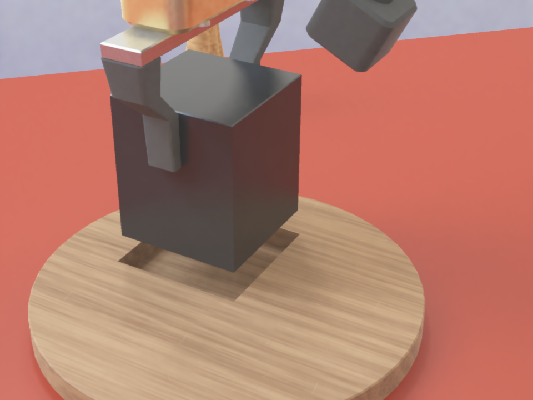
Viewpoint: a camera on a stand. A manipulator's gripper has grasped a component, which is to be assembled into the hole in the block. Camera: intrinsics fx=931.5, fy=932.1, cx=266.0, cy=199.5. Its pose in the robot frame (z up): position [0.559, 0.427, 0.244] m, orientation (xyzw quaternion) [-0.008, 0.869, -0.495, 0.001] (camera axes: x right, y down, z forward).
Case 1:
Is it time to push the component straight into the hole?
Yes. It's lined up and straight, so guide it straight in.
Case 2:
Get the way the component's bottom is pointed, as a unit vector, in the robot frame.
[0.00, 0.00, -1.00]
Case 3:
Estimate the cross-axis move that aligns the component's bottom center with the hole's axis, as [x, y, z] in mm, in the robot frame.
[0.6, 1.0, 0.0]
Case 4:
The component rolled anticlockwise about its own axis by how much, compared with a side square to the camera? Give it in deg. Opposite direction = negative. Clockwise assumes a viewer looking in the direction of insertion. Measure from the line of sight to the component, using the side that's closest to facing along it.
-33
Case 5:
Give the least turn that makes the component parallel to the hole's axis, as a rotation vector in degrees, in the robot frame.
[0, 0, 0]
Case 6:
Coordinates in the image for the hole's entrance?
[211, 247]
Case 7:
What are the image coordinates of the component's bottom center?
[211, 223]
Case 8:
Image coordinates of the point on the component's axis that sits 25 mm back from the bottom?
[210, 174]
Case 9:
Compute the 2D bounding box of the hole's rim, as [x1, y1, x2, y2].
[117, 201, 300, 301]
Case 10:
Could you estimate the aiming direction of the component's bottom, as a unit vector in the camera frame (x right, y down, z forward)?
[-0.01, 0.86, 0.51]
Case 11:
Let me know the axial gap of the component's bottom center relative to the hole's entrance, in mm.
12
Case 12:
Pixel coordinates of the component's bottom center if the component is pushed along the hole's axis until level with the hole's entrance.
[212, 246]
